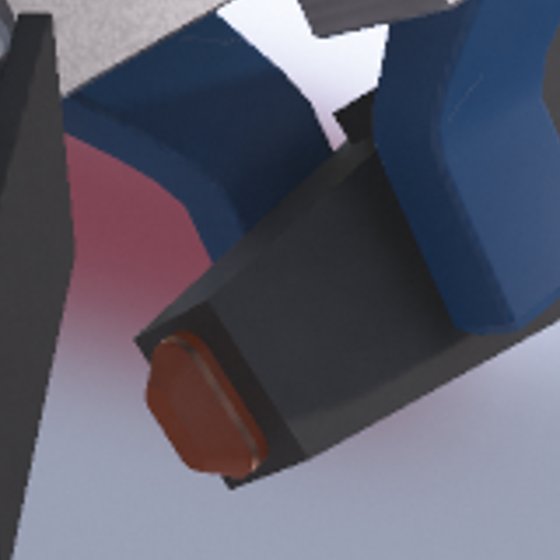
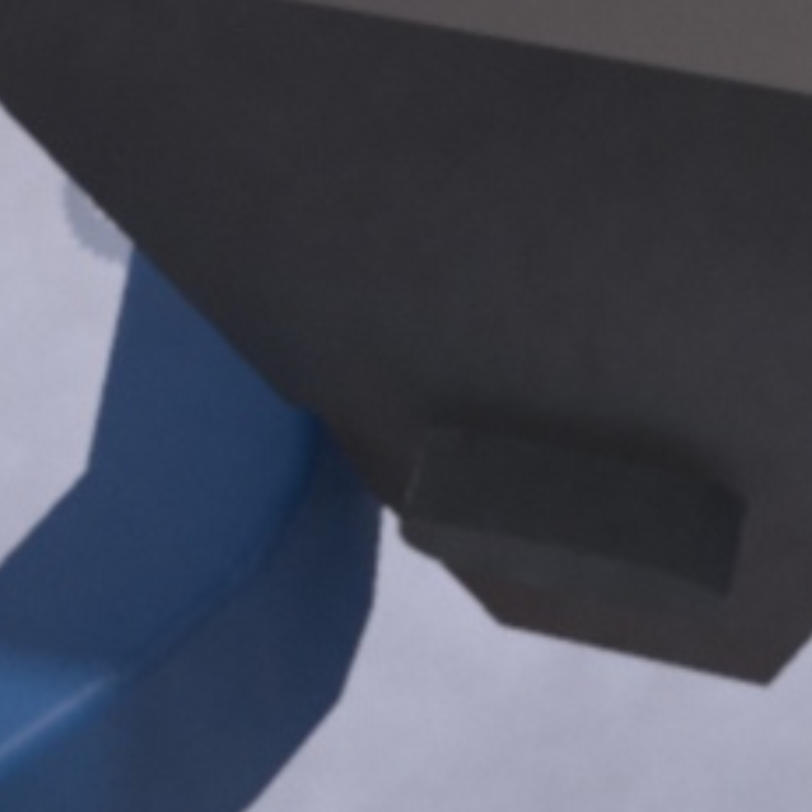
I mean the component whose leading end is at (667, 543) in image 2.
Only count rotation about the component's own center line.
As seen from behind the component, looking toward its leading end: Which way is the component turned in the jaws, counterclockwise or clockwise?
clockwise
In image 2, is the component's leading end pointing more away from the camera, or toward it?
away
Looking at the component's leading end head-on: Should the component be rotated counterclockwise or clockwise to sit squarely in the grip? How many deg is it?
clockwise, 13 deg
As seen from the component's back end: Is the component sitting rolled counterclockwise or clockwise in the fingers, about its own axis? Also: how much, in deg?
clockwise, 13 deg
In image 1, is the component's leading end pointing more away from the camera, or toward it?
toward
